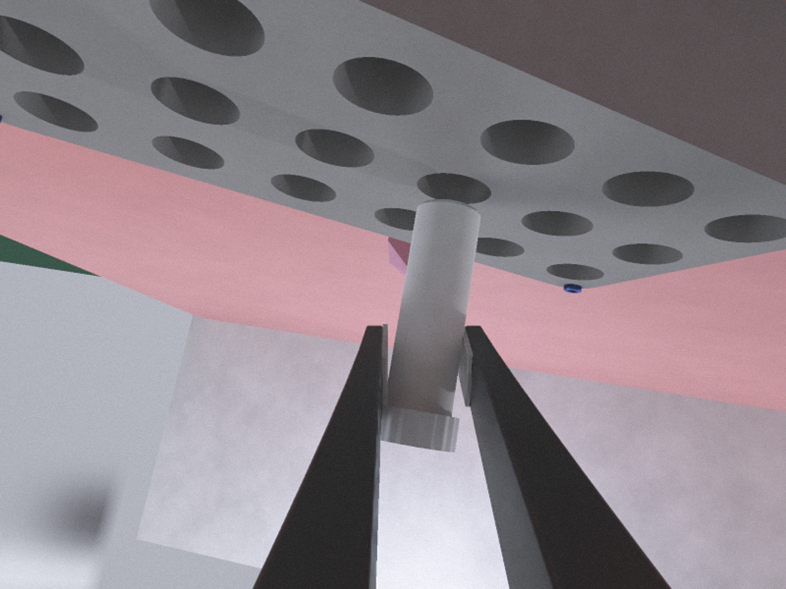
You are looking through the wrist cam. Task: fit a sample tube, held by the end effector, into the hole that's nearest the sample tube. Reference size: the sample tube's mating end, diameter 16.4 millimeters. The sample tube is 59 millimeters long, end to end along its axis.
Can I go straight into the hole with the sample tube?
Yes. It's lined up and straight, so push it straight in.
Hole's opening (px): [453, 189]
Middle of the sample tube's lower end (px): [449, 210]
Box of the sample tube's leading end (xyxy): [420, 199, 477, 220]
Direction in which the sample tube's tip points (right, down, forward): [0.17, -0.97, 0.20]
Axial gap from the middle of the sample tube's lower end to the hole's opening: 6 mm
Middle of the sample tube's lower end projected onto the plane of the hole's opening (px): [452, 189]
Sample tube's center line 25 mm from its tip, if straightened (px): [433, 304]
